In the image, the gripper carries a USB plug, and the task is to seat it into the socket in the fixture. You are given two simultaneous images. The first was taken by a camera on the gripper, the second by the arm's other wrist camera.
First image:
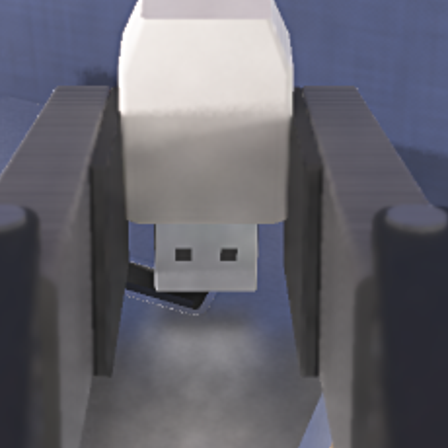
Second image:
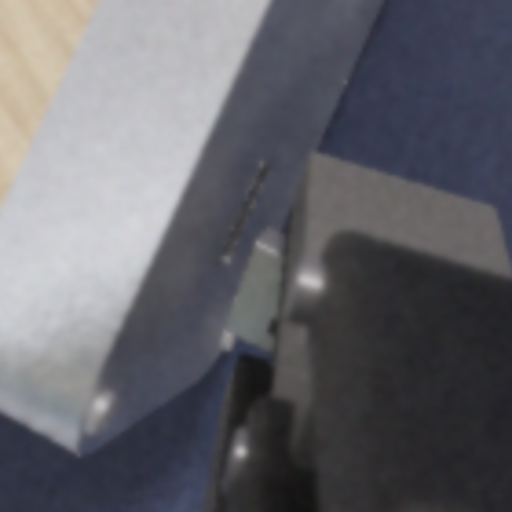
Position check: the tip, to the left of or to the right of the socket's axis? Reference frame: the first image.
Right
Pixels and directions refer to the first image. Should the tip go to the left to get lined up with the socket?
Yes
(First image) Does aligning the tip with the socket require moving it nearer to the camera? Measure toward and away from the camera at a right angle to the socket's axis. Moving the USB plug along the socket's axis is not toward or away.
No
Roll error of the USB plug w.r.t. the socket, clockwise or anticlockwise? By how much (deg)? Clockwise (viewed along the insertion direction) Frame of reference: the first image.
Anticlockwise, 22 degrees
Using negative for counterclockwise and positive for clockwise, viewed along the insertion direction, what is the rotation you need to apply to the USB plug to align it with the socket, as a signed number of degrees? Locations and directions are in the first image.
+22°
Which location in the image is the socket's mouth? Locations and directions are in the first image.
[158, 284]
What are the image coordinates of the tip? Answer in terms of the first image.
[206, 279]
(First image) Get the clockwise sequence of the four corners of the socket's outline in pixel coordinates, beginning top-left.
[121, 259], [213, 285], [197, 311], [104, 283]
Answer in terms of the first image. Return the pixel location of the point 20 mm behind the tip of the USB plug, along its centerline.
[206, 142]
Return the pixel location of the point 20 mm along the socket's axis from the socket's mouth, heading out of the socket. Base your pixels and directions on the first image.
[158, 150]
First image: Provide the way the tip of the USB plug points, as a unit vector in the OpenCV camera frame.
[0.00, 0.88, 0.48]
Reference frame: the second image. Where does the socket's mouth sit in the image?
[244, 213]
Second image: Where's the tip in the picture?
[245, 278]
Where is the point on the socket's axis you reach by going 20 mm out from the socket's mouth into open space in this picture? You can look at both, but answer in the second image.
[402, 291]
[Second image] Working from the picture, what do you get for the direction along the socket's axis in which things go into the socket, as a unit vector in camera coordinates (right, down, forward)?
[-0.90, -0.39, 0.20]
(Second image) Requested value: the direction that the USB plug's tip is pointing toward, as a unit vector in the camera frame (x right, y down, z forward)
[-0.90, -0.37, 0.21]
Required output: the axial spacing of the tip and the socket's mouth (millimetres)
3.2 mm
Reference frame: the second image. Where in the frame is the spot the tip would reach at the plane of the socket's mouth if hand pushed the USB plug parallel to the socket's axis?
[220, 265]
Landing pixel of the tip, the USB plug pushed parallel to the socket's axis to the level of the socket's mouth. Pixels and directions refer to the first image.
[205, 300]
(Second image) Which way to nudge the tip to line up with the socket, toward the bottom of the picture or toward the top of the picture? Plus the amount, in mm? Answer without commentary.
Up, 6.3 mm
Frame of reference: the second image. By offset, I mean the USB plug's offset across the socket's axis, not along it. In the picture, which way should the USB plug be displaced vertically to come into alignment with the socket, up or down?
Up
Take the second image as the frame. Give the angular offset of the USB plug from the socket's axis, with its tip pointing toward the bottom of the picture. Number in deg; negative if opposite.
1
